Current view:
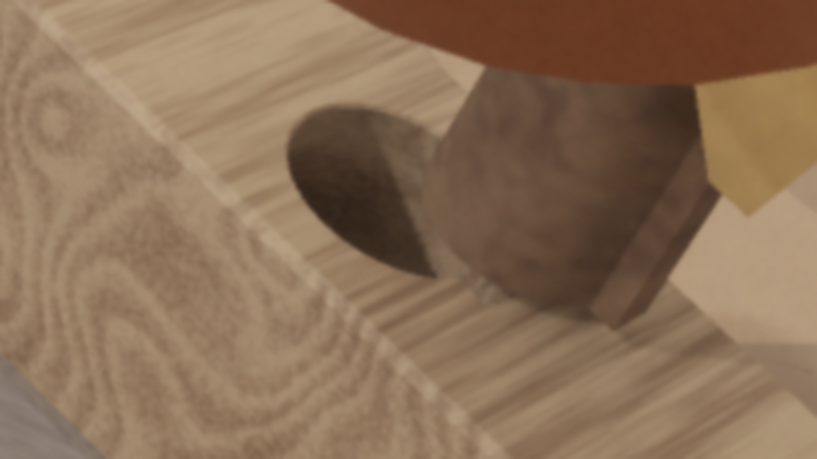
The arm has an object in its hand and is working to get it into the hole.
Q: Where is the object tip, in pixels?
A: (524, 221)
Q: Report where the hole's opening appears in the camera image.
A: (399, 189)
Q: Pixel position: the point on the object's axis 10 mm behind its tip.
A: (573, 143)
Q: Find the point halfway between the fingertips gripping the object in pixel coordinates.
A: (656, 56)
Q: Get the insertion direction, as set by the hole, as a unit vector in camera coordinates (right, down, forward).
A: [-0.45, 0.68, 0.57]
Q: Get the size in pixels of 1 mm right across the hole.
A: 11.5
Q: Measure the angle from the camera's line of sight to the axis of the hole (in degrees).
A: 54
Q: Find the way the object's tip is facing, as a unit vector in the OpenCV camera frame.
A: [-0.44, 0.66, 0.60]
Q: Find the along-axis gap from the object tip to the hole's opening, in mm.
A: 1.8
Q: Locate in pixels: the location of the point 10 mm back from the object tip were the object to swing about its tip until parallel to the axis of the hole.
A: (574, 141)
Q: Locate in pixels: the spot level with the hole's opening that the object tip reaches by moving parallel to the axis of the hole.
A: (516, 235)
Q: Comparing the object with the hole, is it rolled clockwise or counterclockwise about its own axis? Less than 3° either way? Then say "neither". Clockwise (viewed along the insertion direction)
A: neither
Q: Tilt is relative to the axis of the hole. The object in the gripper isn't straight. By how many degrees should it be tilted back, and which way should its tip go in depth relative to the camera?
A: 2°, tip toward the camera
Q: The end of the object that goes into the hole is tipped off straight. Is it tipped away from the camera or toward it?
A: away
